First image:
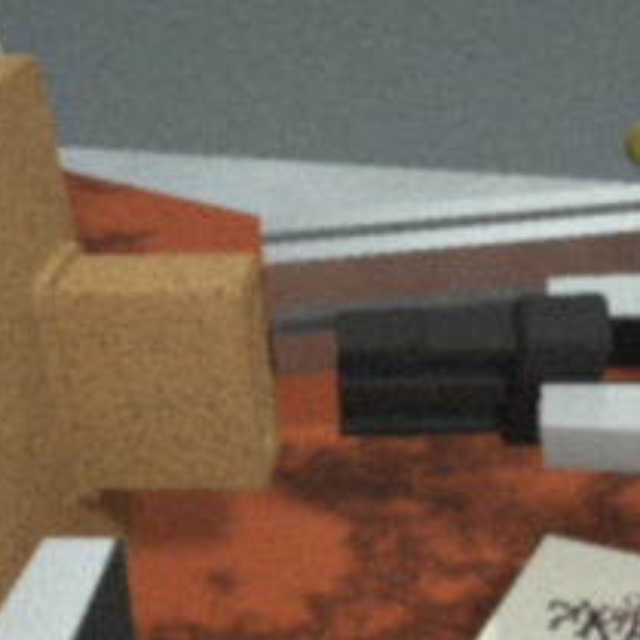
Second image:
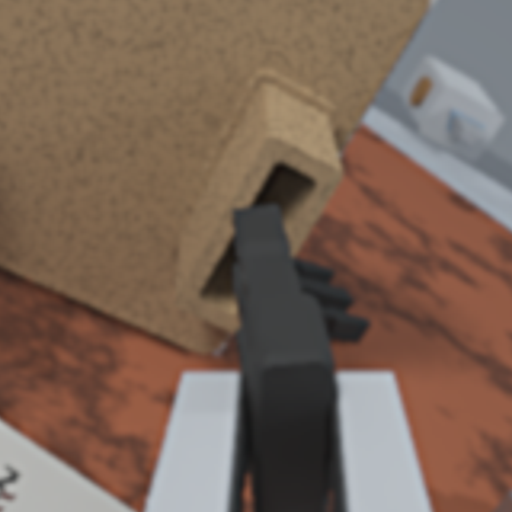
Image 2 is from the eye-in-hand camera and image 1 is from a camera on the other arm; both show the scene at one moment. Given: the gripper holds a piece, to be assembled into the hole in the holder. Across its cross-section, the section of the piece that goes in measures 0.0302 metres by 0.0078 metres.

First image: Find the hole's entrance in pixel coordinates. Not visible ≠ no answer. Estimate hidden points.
(261, 374)
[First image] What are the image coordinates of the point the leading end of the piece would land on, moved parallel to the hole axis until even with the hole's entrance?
(261, 377)
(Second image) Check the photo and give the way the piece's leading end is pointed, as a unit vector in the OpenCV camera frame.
[-0.14, -0.62, 0.78]
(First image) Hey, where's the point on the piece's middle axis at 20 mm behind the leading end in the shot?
(455, 375)
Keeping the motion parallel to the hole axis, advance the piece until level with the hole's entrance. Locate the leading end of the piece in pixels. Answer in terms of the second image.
(254, 243)
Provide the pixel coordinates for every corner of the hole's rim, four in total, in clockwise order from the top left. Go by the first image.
(255, 278), (274, 441), (266, 467), (245, 300)
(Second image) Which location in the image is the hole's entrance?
(255, 241)
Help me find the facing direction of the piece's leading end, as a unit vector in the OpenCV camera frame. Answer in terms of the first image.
[-1.00, 0.02, -0.07]
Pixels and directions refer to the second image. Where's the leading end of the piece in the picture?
(256, 276)
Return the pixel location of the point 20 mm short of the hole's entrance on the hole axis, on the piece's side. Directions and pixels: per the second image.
(258, 294)
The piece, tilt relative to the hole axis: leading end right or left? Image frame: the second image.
left
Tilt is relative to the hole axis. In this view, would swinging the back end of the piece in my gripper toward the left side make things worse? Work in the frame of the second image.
No
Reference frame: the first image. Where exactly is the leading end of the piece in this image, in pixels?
(337, 377)
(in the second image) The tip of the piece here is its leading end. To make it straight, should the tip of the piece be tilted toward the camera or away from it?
The tip should be tilted 7° away from the camera.
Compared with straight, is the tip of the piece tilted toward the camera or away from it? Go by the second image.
The tip is tilted 7° toward the camera.
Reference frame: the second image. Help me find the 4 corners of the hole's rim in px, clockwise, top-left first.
(276, 158), (319, 180), (237, 317), (195, 298)
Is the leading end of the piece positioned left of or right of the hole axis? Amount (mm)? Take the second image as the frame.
0.2 mm left
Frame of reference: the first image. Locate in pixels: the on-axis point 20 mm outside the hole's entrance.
(378, 374)
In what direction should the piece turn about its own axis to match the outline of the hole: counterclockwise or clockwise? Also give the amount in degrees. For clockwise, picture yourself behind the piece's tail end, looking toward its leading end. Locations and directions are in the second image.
30° clockwise
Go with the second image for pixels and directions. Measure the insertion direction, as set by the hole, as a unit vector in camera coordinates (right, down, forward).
[-0.05, -0.53, 0.85]
